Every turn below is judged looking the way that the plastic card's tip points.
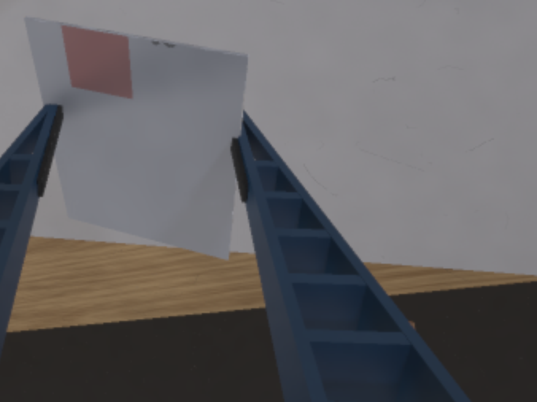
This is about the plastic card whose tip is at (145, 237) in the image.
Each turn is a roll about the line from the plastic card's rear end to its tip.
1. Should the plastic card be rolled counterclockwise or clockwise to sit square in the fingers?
counterclockwise

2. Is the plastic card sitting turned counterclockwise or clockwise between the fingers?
clockwise
